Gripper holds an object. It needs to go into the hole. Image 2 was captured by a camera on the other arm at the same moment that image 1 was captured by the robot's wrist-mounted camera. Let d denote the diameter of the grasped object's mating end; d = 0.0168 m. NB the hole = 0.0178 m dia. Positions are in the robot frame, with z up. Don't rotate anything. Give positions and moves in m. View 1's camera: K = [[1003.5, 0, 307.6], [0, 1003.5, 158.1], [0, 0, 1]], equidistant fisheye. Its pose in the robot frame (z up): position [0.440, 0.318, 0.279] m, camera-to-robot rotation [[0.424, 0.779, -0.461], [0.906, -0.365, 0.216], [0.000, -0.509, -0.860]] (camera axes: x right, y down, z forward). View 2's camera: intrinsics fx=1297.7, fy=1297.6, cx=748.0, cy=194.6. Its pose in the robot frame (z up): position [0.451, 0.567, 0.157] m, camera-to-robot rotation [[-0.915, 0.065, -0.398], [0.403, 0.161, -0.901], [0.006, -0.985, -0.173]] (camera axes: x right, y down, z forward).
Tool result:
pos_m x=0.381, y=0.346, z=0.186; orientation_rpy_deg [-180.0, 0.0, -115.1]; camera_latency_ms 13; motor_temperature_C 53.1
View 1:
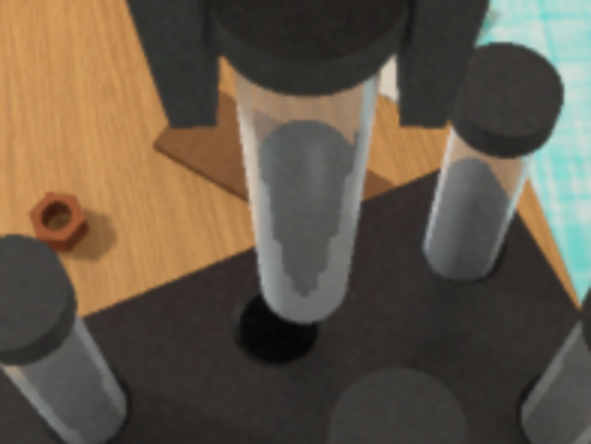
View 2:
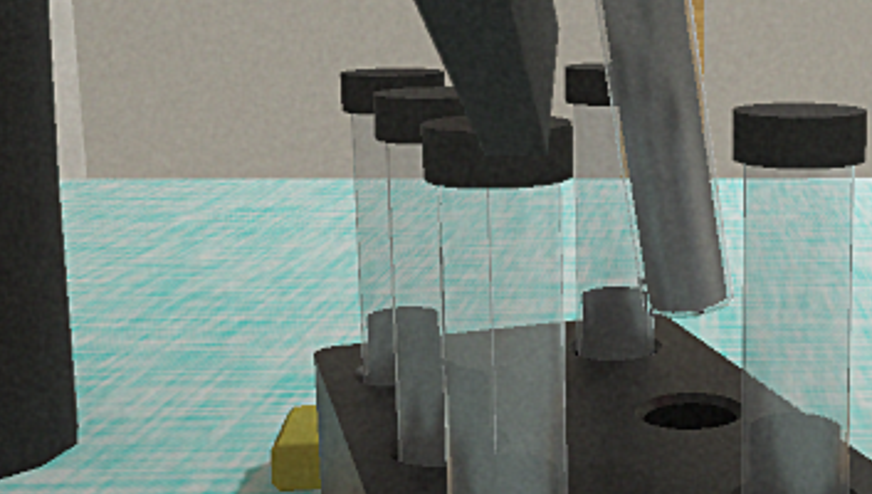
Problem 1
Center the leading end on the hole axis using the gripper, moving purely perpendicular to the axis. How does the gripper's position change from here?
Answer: x=-0.002, y=-0.005, z=0.000

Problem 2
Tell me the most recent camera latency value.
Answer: 13 ms

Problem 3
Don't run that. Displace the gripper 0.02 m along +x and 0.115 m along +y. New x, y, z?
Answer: x=0.401, y=0.461, z=0.186
